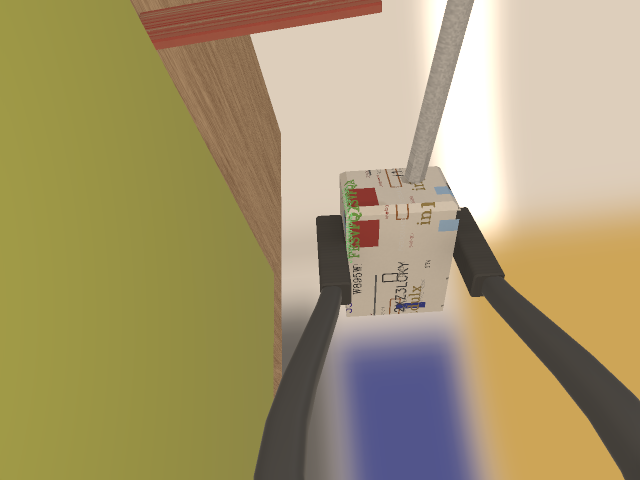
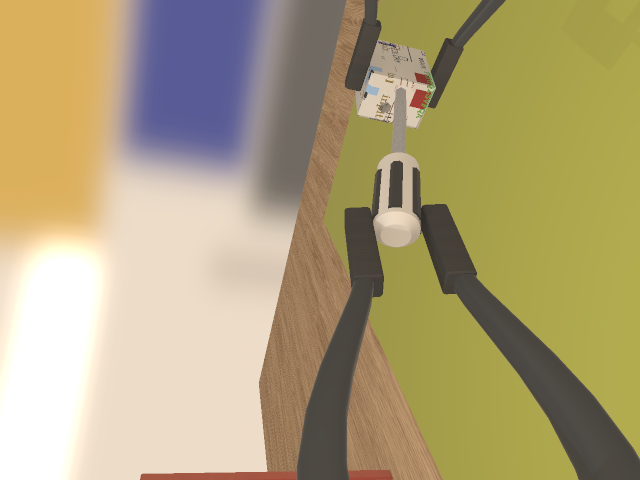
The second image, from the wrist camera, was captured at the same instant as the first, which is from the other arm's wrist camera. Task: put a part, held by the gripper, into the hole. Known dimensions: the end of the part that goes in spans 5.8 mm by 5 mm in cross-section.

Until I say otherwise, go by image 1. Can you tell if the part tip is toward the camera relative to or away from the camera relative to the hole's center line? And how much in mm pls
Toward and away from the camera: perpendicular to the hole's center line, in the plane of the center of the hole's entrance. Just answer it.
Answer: 14.4 mm toward
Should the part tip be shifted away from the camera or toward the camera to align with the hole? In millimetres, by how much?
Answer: 14.4 mm away
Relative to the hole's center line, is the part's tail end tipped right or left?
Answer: right
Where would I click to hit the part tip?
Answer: (414,179)
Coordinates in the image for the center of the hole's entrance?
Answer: (410,179)
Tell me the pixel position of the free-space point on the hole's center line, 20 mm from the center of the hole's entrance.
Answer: (415,121)
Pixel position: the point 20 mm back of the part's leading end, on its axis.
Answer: (431,113)
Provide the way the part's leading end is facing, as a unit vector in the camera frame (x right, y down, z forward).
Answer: [-0.09, 0.77, 0.63]
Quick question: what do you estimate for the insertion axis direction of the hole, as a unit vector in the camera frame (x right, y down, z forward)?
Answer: [0.04, 0.78, 0.62]
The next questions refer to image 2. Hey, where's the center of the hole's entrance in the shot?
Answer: (385,107)
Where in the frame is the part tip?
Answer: (400,92)
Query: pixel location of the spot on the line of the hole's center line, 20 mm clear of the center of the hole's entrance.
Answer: (388,128)
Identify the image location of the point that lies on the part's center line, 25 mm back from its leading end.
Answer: (399,117)
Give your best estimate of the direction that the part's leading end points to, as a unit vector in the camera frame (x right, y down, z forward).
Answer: [0.14, -0.68, 0.72]
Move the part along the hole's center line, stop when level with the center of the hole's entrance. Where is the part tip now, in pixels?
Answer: (398,83)
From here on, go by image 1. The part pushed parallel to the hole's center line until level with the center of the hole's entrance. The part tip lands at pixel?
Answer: (411,204)
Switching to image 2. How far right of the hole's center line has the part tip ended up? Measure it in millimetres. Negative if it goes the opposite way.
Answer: +9.1
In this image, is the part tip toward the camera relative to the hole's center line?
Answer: yes
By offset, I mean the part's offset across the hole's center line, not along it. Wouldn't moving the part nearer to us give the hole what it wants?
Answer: No
